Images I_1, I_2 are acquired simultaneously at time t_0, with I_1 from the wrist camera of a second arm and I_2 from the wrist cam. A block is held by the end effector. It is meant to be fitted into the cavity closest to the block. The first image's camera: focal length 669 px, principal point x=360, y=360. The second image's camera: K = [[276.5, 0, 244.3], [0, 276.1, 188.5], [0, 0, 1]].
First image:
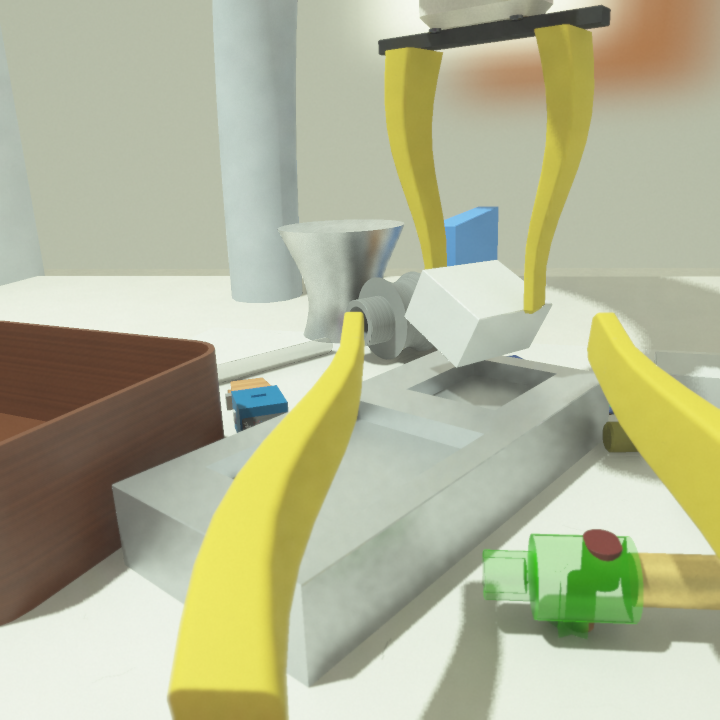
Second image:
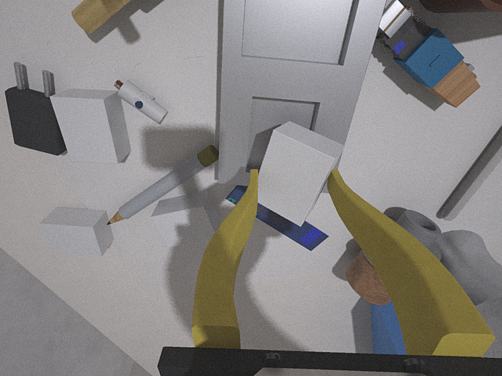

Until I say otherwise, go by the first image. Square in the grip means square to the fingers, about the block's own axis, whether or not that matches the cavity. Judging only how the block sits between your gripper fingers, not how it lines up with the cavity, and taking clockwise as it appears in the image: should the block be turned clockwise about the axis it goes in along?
No
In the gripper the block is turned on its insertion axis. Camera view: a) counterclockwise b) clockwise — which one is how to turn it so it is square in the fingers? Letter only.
a
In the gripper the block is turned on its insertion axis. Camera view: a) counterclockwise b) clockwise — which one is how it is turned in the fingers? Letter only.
b
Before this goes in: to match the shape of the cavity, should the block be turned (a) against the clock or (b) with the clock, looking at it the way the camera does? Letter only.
a
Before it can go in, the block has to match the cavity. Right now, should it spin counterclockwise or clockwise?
counterclockwise
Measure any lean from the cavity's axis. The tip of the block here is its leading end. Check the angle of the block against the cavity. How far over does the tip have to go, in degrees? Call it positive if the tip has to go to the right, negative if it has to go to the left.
+21°
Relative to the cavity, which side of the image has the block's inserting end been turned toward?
Left
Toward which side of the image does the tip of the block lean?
Left
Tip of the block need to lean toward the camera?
Yes
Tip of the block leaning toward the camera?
No
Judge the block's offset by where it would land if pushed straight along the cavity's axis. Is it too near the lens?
No
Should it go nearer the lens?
Yes
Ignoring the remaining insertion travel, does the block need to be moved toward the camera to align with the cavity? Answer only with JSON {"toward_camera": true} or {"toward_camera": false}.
{"toward_camera": true}
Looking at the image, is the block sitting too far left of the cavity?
Yes
